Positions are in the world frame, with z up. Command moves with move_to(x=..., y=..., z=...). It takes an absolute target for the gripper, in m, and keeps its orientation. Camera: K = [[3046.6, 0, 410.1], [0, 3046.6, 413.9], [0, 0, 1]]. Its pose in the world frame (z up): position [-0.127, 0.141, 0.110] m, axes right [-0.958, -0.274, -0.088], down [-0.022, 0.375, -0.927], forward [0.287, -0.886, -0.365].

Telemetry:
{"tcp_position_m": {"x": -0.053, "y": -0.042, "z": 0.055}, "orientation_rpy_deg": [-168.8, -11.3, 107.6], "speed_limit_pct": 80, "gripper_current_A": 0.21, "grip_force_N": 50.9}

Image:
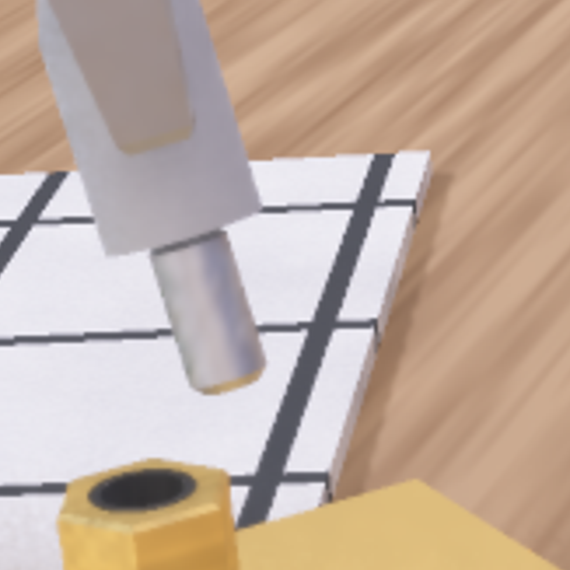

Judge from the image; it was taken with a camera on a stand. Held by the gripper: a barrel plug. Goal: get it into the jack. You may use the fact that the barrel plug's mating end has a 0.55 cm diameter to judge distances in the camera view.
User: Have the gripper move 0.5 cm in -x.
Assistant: move_to(x=-0.058, y=-0.042, z=0.055)
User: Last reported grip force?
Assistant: 50.9 N
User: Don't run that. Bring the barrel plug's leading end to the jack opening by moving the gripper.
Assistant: move_to(x=-0.047, y=-0.039, z=0.048)
